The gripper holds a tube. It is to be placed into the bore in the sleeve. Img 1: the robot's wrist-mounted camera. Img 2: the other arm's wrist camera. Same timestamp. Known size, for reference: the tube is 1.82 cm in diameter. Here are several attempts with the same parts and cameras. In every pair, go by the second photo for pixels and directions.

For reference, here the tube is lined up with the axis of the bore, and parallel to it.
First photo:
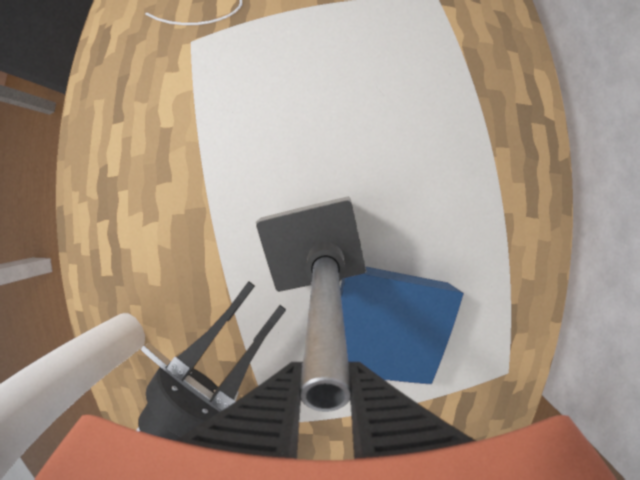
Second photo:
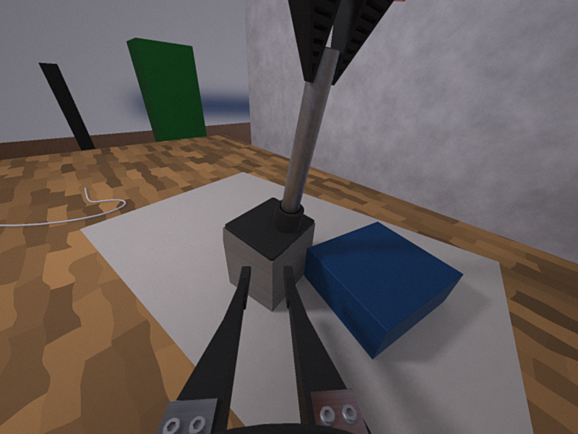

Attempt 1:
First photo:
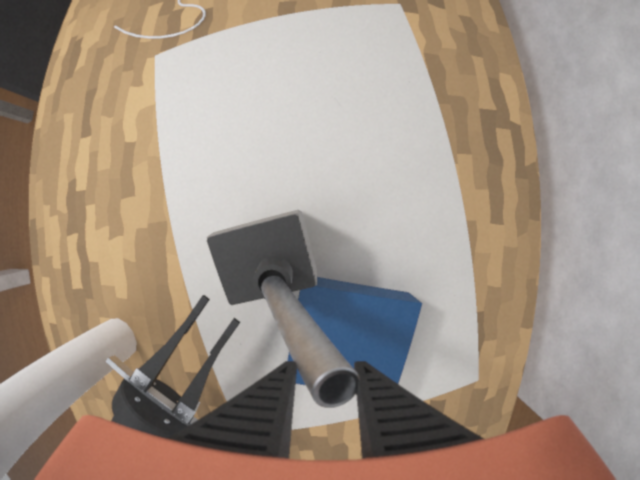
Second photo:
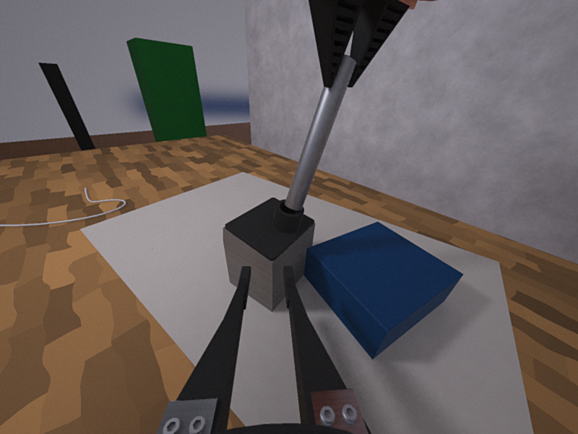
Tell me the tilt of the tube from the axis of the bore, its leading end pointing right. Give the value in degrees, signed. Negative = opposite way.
-6
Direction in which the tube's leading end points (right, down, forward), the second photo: [-0.31, 0.88, 0.37]

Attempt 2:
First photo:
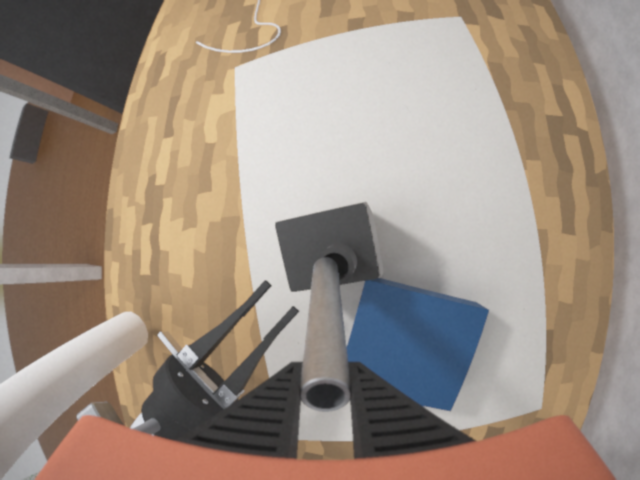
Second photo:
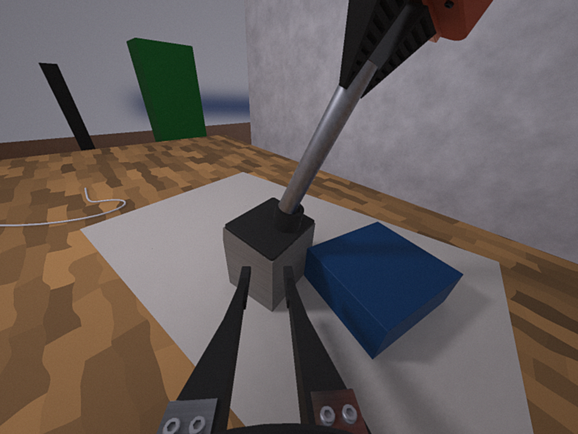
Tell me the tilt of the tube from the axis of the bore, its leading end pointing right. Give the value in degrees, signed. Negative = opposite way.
-14
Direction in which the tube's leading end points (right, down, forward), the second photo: [-0.41, 0.74, 0.54]
